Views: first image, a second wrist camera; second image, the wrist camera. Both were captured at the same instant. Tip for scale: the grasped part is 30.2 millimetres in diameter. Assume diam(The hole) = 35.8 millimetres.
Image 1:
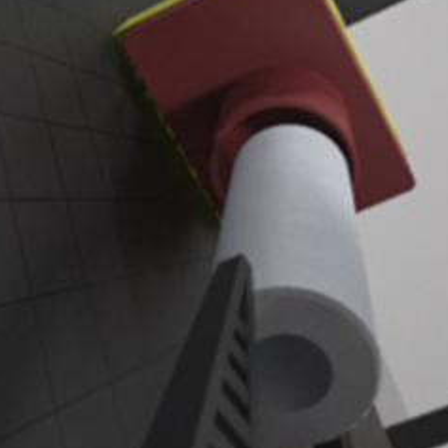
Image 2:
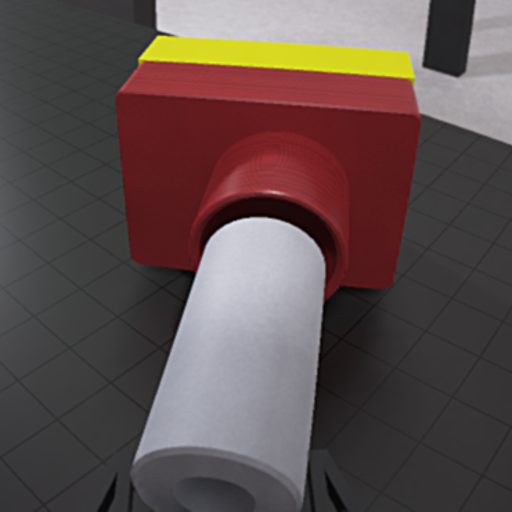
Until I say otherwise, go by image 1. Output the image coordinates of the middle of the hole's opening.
x=281, y=171

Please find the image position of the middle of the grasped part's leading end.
x=290, y=179

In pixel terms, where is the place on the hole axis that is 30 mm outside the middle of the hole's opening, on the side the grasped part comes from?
x=279, y=233

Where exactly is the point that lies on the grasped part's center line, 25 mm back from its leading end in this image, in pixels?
x=289, y=233

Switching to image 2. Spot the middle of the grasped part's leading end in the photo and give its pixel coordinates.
x=263, y=268

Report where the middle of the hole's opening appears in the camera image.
x=266, y=259

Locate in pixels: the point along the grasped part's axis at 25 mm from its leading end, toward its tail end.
x=248, y=341

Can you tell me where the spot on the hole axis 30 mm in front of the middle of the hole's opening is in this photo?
x=249, y=343

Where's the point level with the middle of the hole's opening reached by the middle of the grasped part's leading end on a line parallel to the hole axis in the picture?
x=267, y=251

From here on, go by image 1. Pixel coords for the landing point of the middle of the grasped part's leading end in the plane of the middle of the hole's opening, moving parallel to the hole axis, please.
x=290, y=167

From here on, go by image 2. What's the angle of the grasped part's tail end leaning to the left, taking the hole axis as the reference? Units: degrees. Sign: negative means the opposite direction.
0

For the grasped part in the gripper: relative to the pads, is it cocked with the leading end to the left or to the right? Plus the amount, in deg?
right, 11°

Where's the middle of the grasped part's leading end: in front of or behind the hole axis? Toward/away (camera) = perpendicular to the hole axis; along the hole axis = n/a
in front

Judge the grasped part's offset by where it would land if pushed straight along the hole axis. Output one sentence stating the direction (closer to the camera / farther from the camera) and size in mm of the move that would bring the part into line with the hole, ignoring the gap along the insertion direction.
Move it 2.6 mm farther from the camera.

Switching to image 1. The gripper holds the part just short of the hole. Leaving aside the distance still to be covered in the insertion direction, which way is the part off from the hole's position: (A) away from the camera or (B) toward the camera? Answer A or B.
B

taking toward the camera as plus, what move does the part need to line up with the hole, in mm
-1.3 mm
